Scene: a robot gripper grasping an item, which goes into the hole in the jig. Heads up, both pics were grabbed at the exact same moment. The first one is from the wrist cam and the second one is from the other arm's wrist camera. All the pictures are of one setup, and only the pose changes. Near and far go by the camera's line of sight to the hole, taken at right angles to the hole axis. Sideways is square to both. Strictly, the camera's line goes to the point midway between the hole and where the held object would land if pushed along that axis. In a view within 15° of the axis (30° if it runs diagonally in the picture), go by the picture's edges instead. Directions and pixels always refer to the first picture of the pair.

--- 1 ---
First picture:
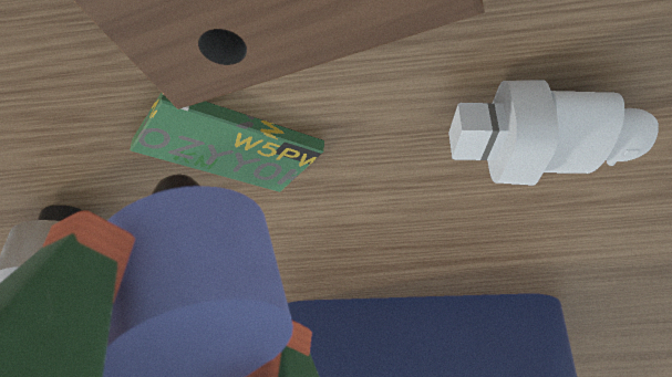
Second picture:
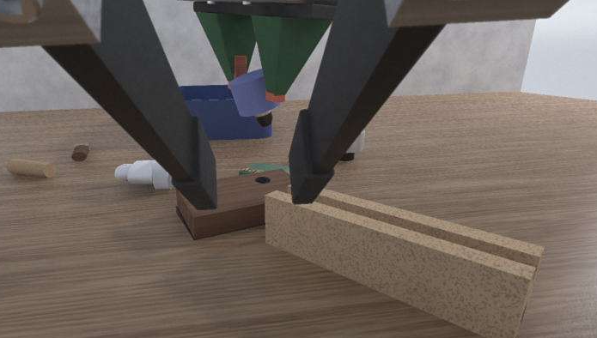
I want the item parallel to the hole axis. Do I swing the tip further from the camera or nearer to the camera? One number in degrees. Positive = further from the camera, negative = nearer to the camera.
-9

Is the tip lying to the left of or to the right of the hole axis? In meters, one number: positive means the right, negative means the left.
-0.0015
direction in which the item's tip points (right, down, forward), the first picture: [-0.31, -0.67, 0.67]
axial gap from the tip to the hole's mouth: 0.0402 m

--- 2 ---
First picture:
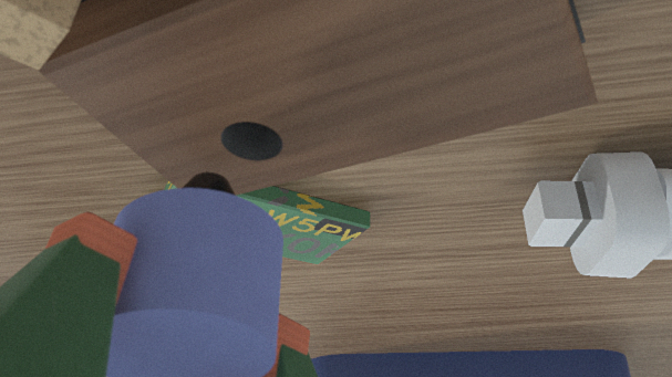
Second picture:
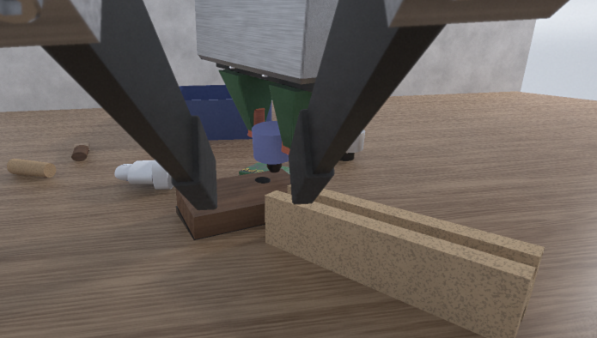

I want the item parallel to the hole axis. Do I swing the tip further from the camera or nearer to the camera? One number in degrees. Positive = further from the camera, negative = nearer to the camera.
-5

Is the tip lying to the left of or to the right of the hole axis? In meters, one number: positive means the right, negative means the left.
-0.0055
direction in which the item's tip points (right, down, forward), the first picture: [-0.04, -0.69, 0.72]
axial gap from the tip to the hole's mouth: 0.0040 m
